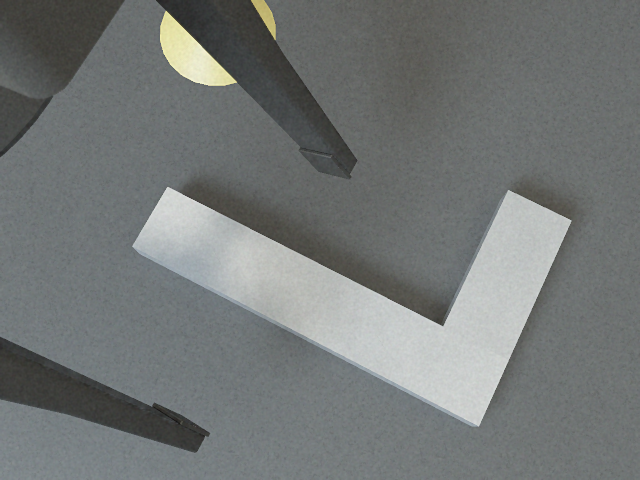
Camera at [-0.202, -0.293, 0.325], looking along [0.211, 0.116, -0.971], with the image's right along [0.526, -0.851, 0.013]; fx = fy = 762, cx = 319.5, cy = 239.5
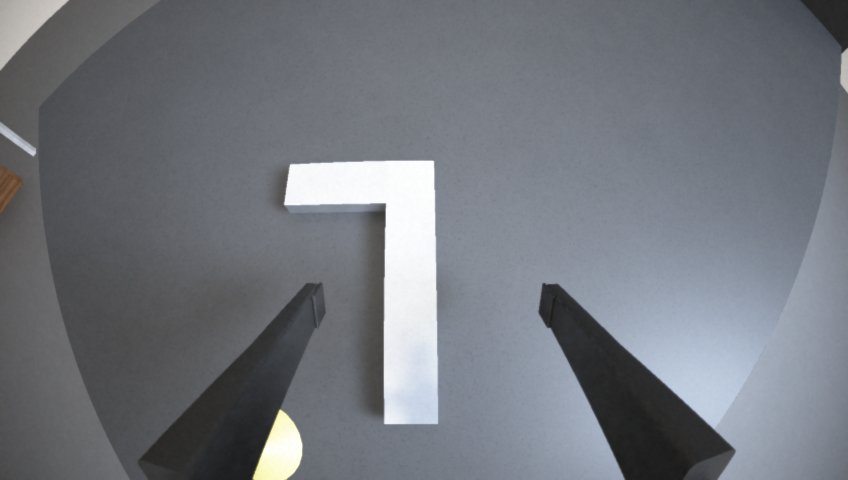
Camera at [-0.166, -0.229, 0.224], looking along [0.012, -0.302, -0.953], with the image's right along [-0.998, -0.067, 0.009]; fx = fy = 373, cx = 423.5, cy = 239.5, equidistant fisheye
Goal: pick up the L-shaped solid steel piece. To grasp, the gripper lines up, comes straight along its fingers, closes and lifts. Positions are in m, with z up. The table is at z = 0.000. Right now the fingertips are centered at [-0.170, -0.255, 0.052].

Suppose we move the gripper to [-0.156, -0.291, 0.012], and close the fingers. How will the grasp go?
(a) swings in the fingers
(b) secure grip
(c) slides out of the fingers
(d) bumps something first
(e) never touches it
b
